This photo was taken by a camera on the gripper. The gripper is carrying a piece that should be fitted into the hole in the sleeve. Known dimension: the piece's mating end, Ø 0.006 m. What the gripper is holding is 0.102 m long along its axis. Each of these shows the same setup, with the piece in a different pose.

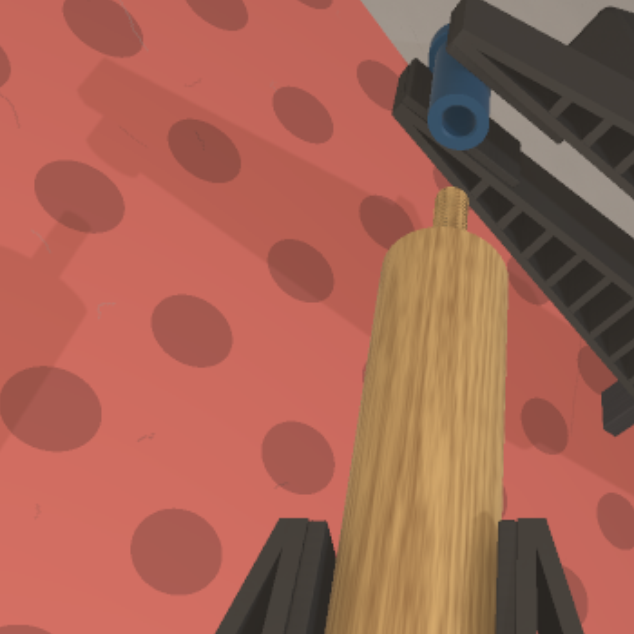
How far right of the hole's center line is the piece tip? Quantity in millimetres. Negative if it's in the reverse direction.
0.2

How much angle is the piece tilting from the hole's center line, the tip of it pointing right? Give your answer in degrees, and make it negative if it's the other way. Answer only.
0

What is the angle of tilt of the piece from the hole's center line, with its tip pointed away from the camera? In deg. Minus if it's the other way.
0
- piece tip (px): (452, 200)
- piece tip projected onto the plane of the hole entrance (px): (458, 130)
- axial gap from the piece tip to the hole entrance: 22.8 mm

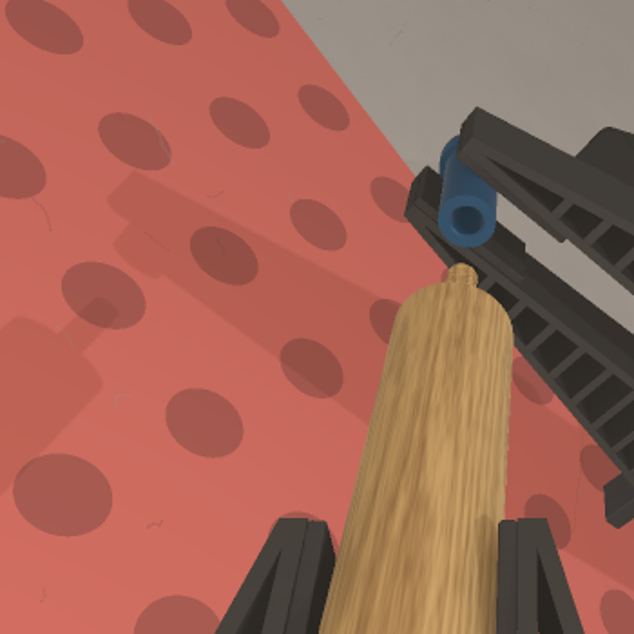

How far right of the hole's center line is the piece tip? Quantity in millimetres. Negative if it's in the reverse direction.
0.2

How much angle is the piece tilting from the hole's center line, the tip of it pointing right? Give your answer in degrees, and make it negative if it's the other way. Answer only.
1

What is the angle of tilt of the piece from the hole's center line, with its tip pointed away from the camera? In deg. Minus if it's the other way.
5
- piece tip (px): (462, 277)
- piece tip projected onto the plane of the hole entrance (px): (467, 227)
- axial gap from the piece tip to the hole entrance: 18.7 mm

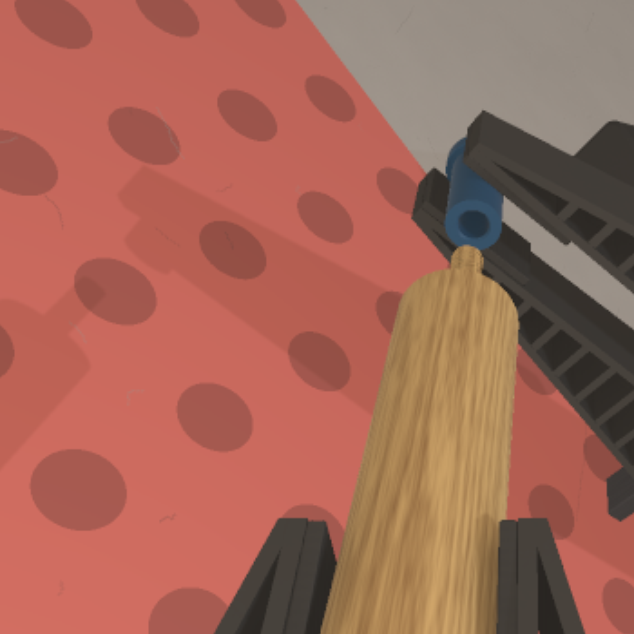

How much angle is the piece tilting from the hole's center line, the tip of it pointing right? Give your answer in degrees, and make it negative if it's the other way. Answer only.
1

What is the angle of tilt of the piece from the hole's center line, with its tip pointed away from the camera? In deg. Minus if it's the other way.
3
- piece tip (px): (467, 258)
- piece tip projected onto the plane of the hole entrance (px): (473, 203)
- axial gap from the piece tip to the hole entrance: 20.6 mm

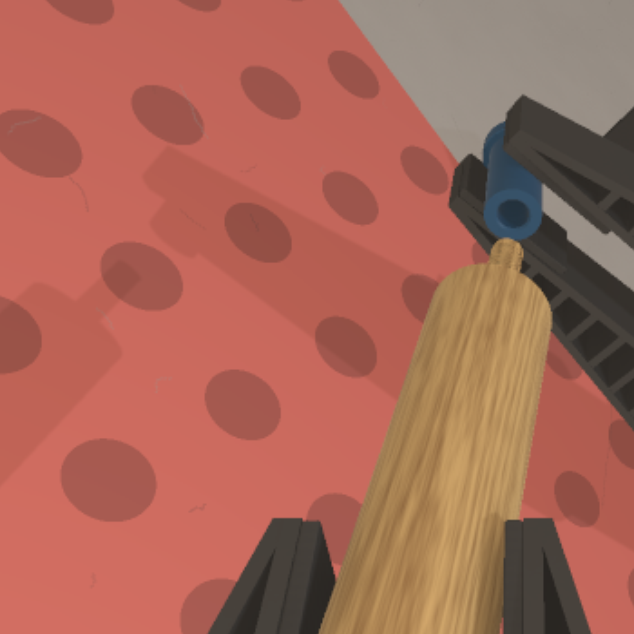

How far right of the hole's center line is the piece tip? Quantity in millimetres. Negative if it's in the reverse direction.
-0.6

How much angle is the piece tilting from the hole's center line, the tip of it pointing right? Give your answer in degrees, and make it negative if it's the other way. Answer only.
6

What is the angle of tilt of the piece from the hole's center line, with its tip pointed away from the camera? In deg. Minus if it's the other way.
3
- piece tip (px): (507, 251)
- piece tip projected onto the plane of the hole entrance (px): (510, 200)
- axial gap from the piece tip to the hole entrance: 18.0 mm

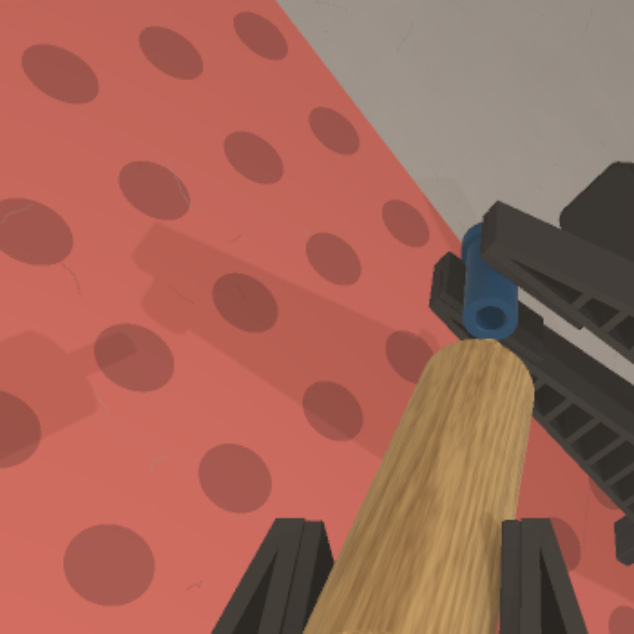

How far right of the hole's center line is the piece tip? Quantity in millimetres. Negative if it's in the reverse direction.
0.1

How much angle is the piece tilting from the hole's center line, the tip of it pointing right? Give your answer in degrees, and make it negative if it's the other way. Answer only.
5

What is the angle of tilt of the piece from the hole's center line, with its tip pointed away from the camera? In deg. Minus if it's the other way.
21
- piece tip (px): (489, 351)
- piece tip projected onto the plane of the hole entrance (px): (491, 304)
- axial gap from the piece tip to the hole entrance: 14.9 mm

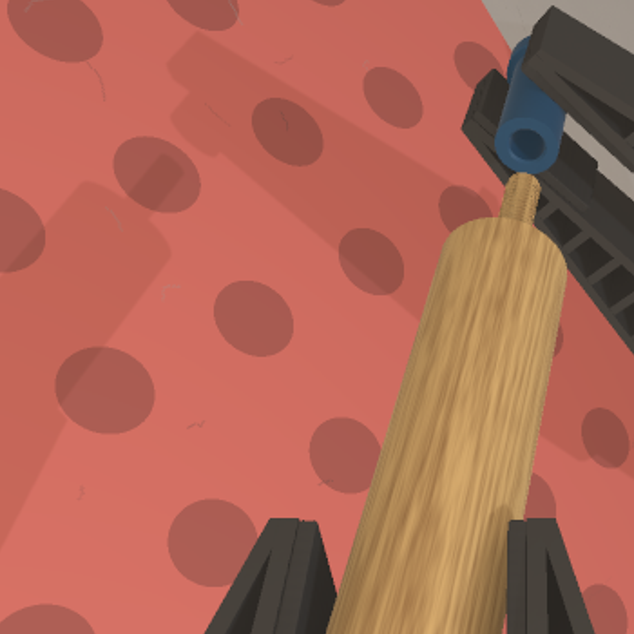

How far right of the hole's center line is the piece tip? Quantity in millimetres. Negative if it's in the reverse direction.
1.2

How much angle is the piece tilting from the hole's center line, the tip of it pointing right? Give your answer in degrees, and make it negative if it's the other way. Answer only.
0

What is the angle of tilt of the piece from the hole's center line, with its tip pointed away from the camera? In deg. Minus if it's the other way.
0
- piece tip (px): (523, 186)
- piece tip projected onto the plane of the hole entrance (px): (533, 145)
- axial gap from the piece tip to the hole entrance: 11.9 mm

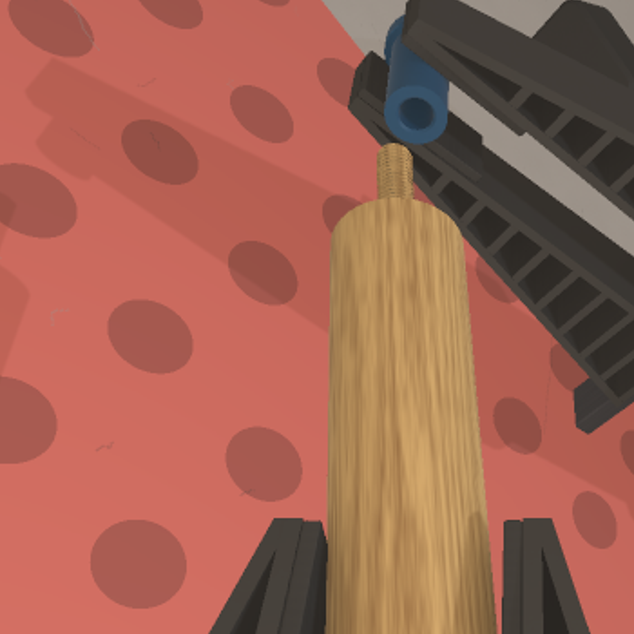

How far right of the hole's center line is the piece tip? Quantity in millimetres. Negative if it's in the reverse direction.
-3.1

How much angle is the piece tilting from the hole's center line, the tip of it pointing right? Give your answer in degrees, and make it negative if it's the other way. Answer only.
-5

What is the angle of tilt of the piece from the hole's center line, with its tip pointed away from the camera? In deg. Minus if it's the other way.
-6
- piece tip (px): (394, 156)
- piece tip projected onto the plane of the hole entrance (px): (401, 93)
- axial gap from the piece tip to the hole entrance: 20.6 mm

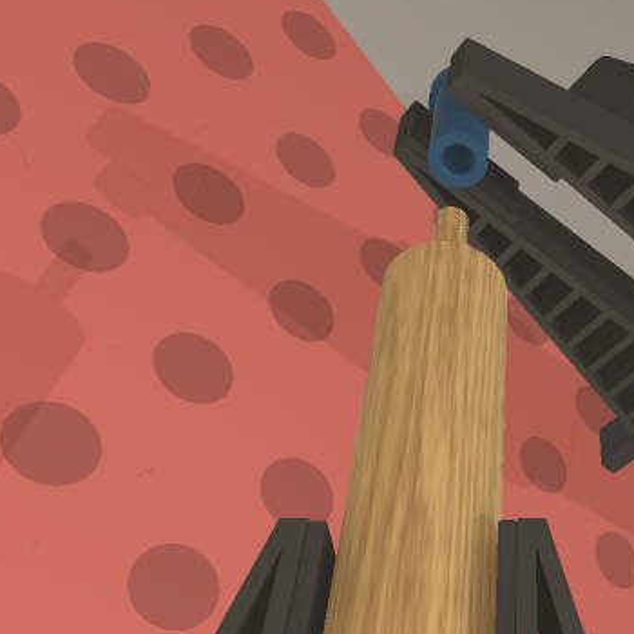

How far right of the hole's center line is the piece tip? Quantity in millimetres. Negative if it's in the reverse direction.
0.0

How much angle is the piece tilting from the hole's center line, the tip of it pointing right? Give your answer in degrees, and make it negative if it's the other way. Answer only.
0

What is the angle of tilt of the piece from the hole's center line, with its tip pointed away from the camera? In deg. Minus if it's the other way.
0
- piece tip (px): (452, 220)
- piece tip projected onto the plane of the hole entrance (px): (457, 160)
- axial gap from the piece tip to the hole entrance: 20.8 mm
